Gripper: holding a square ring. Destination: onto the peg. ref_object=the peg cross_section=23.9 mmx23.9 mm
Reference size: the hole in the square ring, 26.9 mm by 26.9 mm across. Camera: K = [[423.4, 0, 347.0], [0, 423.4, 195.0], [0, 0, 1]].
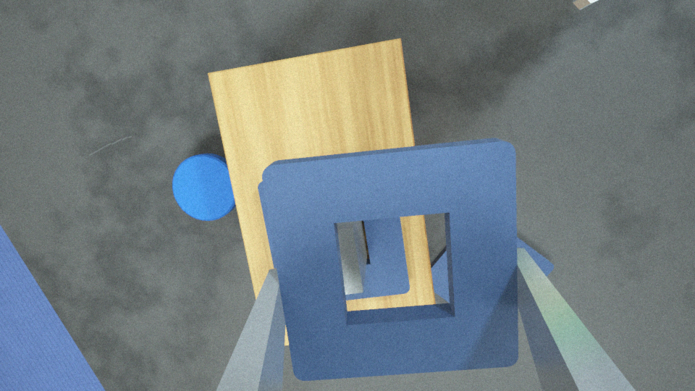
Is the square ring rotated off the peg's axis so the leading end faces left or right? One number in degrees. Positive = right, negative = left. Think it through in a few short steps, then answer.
Leading end at (393, 259)
10 mm back along its center line: (396, 276)
If it were straight, that would be at (394, 274)
The difference has a component of 2.2 px right
At about 4.31 px/mm, that's 2.2 / 4.31 = 0.5 mm
Its back end leans asin(0.5 / 10) = 3° that way, so its leading end points left
=> -3
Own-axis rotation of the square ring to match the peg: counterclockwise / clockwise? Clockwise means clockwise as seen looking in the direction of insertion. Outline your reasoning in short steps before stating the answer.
Across its leading end, its midline runs from (283, 269) to (507, 249)
Matched to the peg, that would run from (284, 274) to (507, 244)
So it's rolled about 3° clockwise
=> counterclockwise
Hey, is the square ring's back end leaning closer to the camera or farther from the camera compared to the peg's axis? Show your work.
Leading end at (393, 259)
10 mm back along its center line: (396, 276)
If it were straight, that would be at (394, 274)
The difference has a component of 1.8 px farther from the camera
At about 4.05 px/mm, that's 1.8 / 4.05 = 0.4 mm
Its back end leans asin(0.4 / 10) = 2° that way, so its leading end points closer to the camera
=> farther
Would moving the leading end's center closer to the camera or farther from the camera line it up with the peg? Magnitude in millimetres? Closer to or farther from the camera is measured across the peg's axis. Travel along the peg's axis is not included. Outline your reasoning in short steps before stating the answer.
Leading end at (393, 259), peg at (324, 264)
Gap along the axis ≈ 36.2 mm
Pushed straight on, it lands at (391, 223)
Its miss has a component of 53.5 px closer to the camera
Scale that way ≈ 2.77 px/mm
Offset = 53.5 / 2.77 = 19.3 mm
=> 19.3 mm farther
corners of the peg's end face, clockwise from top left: (285, 236), (352, 227), (363, 292), (297, 300)
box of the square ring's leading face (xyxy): [266, 136, 509, 364]
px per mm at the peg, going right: 2.8
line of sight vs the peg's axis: 22°
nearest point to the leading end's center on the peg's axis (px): (306, 312)
